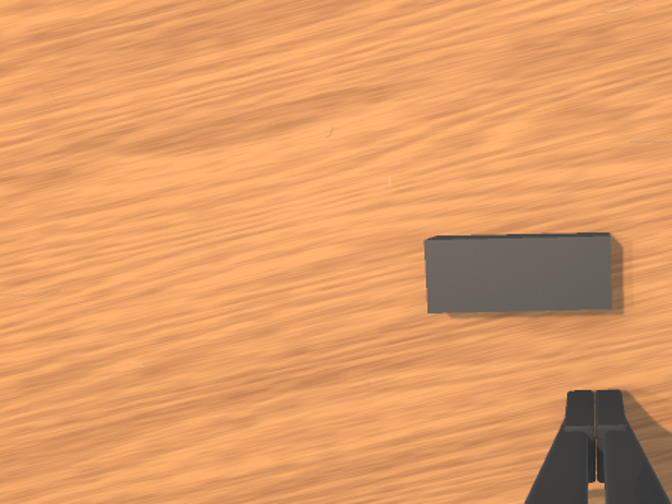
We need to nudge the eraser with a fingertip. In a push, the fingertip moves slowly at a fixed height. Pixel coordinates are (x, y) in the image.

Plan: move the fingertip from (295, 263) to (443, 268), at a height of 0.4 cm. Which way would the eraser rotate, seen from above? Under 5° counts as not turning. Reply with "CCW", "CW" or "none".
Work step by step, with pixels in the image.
In the image, it goes mostly right.
The center of mass is at (521, 271).
The push's line passes through the center of mass.
Pushing right, through the center of mass, slides it with almost no turn.
Answer: none
